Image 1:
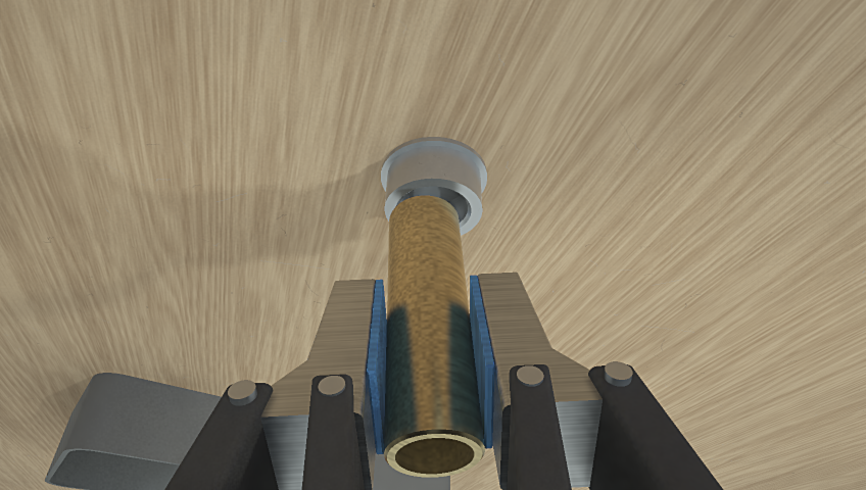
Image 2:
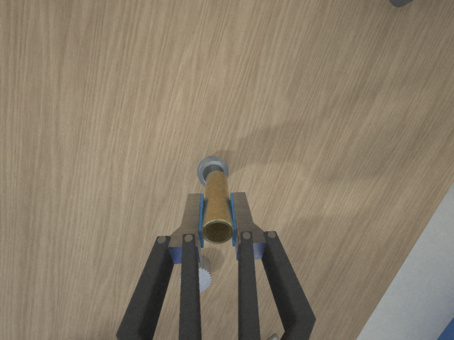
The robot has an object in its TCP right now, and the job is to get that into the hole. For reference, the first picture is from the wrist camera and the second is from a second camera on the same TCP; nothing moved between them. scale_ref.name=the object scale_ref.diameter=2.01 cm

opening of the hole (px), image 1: (433, 211)
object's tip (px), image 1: (424, 222)
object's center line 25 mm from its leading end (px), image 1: (427, 288)
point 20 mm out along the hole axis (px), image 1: (432, 267)
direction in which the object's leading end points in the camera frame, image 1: [-0.04, -0.69, 0.72]
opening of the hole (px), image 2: (213, 175)
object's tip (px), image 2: (216, 180)
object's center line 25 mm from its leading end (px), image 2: (217, 194)
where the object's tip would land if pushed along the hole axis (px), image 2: (216, 178)
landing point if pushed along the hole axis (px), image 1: (424, 205)

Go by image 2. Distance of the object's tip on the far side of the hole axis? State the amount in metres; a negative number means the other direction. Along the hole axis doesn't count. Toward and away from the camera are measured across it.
+0.0033

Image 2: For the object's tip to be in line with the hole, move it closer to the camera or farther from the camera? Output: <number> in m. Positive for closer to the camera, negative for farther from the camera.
+0.0033

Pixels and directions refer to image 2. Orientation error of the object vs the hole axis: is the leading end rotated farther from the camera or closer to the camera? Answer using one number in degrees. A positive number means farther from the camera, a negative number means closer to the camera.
-9.0

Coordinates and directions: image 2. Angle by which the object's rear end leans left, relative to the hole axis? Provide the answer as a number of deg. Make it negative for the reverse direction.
+4.8
